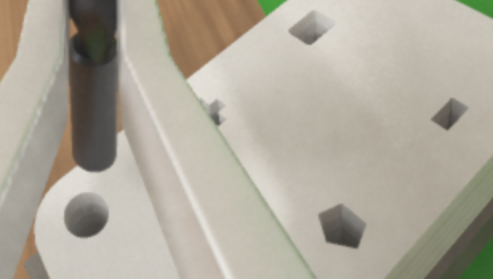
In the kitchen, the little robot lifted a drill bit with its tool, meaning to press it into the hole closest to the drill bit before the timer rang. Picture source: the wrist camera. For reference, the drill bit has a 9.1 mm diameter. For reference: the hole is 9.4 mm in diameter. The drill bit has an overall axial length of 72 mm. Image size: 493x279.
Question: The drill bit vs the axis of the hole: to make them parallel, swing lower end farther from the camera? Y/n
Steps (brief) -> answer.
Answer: Lower end at (94, 154)
30 mm back along its center line: (93, 51)
If it were straight, that would be at (64, 53)
The difference has a component of 6.2 px closer to the camera
At about 4.23 px/mm, that's 6.2 / 4.23 = 1.5 mm
Its top leans asin(1.5 / 30) = 3° that way, so its lower end points farther from the camera
So: no
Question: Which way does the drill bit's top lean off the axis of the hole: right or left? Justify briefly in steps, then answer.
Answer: Lower end at (94, 154)
30 mm back along its center line: (93, 51)
If it were straight, that would be at (64, 53)
The difference has a component of 27.6 px right
At about 5.56 px/mm, that's 27.6 / 5.56 = 5.0 mm
Its top leans asin(5.0 / 30) = 10° that way, so its lower end points left
So: right
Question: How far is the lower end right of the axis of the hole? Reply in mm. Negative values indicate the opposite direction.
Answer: 5.3
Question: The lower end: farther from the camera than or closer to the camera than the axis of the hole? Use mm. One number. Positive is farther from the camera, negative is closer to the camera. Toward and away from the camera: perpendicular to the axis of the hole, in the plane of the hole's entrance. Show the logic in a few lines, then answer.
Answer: Lower end at (94, 154), hole at (86, 214)
Gap along the axis ≈ 10.1 mm
Pushed straight in, it lands at (103, 183)
Its miss has a component of 23.0 px farther from the camera
Scale that way ≈ 4.56 px/mm
Offset = 23.0 / 4.56 = 5.0 mm
So: 5.0
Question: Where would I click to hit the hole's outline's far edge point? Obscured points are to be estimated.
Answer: (80, 193)
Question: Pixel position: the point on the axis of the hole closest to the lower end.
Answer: (76, 185)
